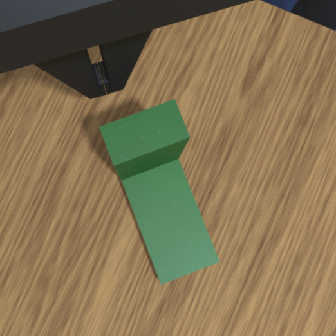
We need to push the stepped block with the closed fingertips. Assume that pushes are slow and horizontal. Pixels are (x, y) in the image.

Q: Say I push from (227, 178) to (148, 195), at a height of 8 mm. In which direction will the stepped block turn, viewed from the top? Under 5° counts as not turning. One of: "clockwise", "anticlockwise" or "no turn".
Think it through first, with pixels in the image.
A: In the image, it goes mostly left.
The center of mass is at (155, 178).
The push's line passes below the center of mass.
Pushing left, below the center of mass, turns it clockwise.
Answer: clockwise
